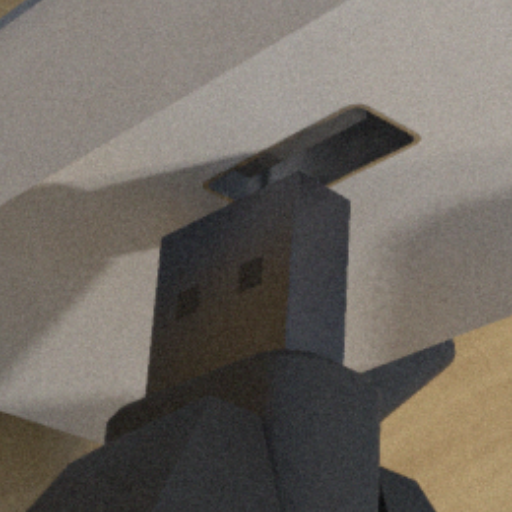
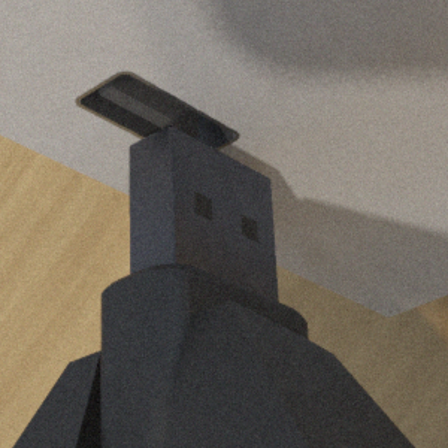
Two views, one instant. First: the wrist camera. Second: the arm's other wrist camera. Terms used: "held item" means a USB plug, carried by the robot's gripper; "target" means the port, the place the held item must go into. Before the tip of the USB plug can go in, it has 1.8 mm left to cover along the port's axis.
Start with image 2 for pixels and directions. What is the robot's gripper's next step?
Tilt the USB plug's rear end 3° toward the viewer, pivoting on its tip. Move the USB plug 3 mm to the left and 3 mm toward the viewer. Then push it straight in.
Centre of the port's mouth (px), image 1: (308, 162)
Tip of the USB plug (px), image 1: (253, 217)
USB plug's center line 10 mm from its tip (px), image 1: (242, 370)
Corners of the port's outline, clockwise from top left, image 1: (203, 185), (357, 104), (419, 138), (265, 214)
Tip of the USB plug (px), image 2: (201, 161)
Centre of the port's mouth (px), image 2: (160, 119)
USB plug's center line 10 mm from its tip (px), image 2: (206, 279)
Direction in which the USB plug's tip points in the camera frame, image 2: [-0.04, -0.90, 0.43]
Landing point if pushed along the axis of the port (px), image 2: (200, 141)
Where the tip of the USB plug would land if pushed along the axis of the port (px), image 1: (254, 190)
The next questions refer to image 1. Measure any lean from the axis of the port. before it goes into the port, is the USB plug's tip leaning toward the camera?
no
